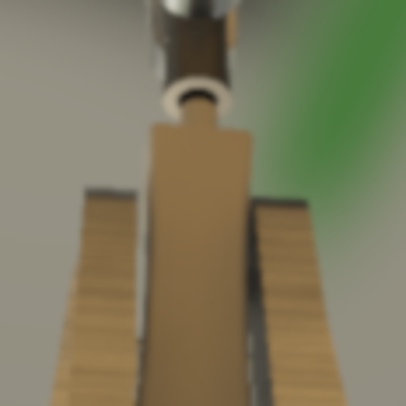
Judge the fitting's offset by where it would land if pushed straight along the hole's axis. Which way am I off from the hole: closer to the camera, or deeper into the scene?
Closer to the camera.
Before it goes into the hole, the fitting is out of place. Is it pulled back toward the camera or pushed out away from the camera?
Pulled back
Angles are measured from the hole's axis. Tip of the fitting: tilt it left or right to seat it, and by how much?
Left by 3°
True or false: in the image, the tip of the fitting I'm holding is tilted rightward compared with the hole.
True
